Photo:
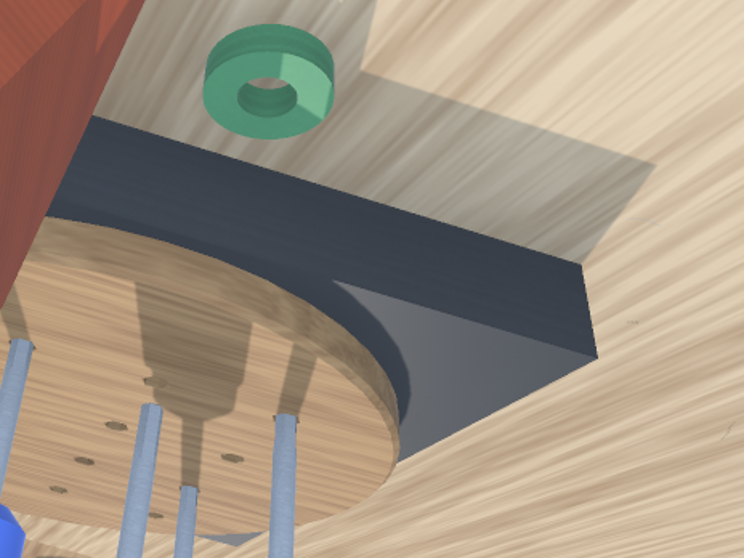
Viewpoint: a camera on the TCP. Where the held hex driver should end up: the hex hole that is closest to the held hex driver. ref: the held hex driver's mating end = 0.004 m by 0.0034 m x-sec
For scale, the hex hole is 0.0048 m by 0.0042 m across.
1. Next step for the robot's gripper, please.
It's lined up and straight, so guide it straight in.
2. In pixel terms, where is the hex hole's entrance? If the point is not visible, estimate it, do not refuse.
(155, 382)
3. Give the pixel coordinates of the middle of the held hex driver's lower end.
(152, 406)
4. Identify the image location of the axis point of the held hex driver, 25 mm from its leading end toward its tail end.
(129, 555)
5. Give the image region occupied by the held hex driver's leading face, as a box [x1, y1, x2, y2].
[142, 402, 163, 411]
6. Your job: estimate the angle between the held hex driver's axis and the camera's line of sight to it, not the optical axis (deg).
66.6°
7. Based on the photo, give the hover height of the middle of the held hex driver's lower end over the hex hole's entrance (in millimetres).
4.5 mm
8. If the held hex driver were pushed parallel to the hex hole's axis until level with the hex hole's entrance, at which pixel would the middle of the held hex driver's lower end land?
(155, 382)
